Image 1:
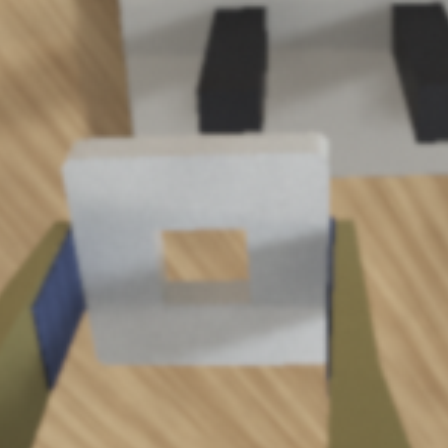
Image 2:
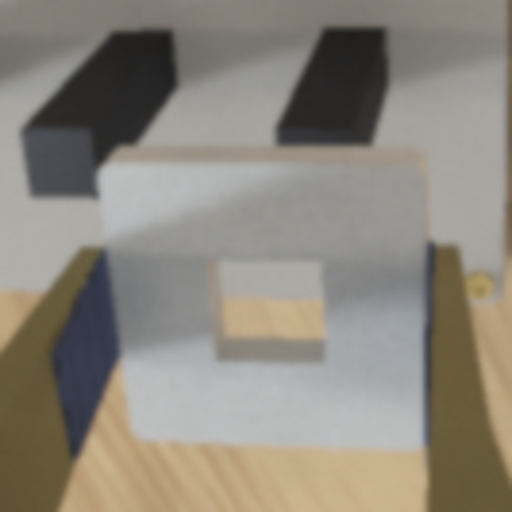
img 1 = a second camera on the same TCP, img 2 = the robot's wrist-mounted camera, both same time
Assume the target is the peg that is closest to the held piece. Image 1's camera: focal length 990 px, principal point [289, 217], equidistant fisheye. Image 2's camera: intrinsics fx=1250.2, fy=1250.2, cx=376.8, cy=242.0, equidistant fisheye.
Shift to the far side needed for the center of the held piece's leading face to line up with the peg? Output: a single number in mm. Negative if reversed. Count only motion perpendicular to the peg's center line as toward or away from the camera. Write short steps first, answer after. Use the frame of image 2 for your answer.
Image 2: leading end at [275, 289], peg at [315, 166]
Image 1: leading end at [206, 244], peg at [229, 120]
Let g be the gap along the axis, d the offset away from image 2's camera, and s the offset to the right in image 2
s ≈ 0.6 mm
In image 2 it looks 16.1 mm out along the axis: 0.43 g + 0.9 d = 16.1
In image 1 it looks 19.6 mm out along the axis: 0.41 g - 0.9 d - 0.17 s = 19.6
Solving: g = 42.6 mm, d = -2.5 mm
Answer: 2.5
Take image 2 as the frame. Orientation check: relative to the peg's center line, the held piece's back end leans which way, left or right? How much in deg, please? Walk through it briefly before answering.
Leading end at [275, 289]
10 mm back along its center line: [261, 327]
If it were straight, that would be at [260, 330]
The difference has a component of 0.1 px left
At about 8.47 px/mm, that's 0.1 / 8.47 = 0.0 mm
Its back end leans asin(0.0 / 10) = 0° that way
Answer: 0 degrees
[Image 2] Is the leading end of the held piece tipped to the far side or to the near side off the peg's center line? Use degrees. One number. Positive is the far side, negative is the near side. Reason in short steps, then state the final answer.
If it were straight, the held piece would be seen about 31° from end-on
It's seen about 29° from end-on
Its back end leans 31 - 29 = 2° to the near side, so its leading end points to the far side
Answer: 2
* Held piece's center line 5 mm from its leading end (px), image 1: [203, 262]
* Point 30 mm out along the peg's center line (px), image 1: [219, 193]
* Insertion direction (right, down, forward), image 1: [0.00, -0.49, 0.87]
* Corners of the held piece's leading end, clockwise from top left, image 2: [111, 144], [427, 145], [430, 422], [144, 413]
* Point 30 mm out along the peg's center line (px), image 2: [282, 256]
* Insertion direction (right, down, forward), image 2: [0.10, -0.46, 0.88]
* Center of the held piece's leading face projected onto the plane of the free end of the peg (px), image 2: [324, 154]
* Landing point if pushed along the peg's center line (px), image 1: [222, 130]
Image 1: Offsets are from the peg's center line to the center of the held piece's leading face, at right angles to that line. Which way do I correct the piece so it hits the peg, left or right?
right
